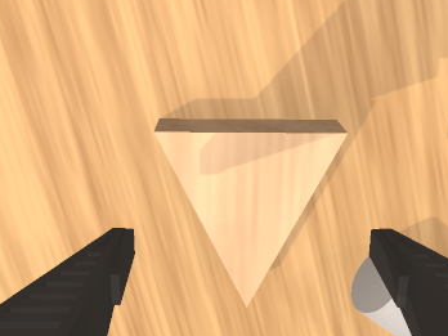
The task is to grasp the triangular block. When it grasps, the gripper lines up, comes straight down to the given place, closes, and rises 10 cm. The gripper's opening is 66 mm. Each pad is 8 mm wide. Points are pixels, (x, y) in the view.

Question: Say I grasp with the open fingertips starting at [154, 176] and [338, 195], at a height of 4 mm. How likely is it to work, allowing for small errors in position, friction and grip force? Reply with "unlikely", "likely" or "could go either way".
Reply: could go either way
